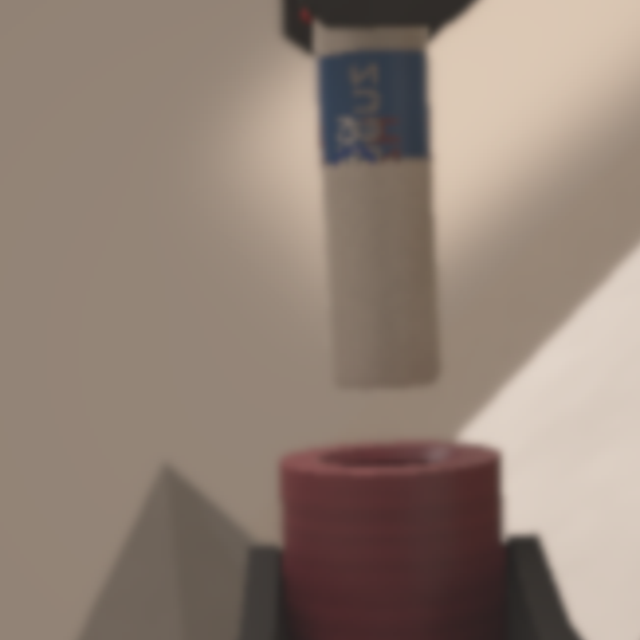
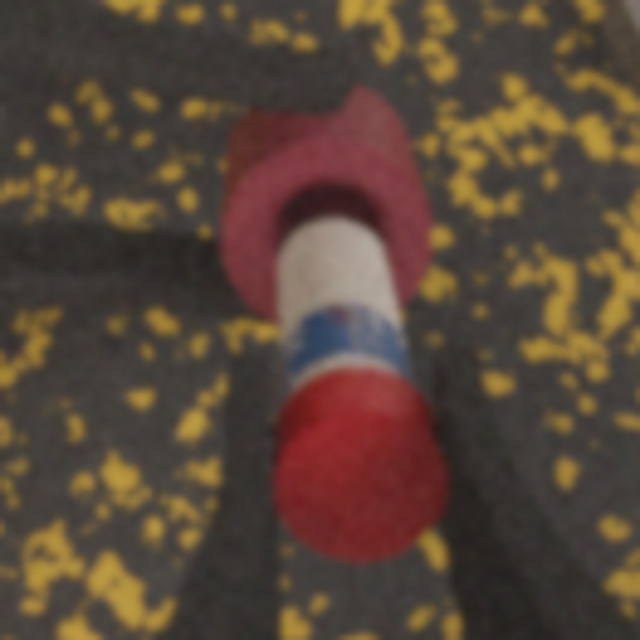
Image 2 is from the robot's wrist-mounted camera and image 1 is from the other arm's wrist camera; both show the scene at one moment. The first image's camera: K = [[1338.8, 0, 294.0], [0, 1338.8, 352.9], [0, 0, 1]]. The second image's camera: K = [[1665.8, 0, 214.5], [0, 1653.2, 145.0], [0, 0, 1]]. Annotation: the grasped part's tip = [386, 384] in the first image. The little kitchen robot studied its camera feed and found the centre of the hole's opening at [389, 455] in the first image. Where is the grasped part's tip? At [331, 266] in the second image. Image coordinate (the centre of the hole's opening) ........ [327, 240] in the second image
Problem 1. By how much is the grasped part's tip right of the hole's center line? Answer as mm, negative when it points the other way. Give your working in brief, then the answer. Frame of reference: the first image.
Tip at [386, 384], hole at [389, 455]
Gap along the axis ≈ 6.6 mm
Pushed straight in, it lands at [389, 455]
Its miss has a component of 0.0 px right
Scale that way ≈ 10.93 px/mm
Offset = 0.0 / 10.93 = 0.0 mm
Answer: 0.0

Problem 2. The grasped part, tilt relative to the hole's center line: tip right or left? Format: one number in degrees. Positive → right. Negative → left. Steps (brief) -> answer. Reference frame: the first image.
Tip at [386, 384]
30 mm back along its center line: [371, 52]
If it were straight, that would be at [371, 52]
The difference has a component of 0.0 px right
At about 11.16 px/mm, that's 0.0 / 11.16 = 0.0 mm
Its rear end leans asin(0.0 / 30) = 0° that way
Answer: 0
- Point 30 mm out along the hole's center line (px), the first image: [374, 126]
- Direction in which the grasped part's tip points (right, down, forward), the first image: [0.05, 1.00, 0.07]
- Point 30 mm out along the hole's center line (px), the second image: [346, 379]
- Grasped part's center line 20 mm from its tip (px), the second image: [344, 360]
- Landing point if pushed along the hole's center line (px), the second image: [327, 240]
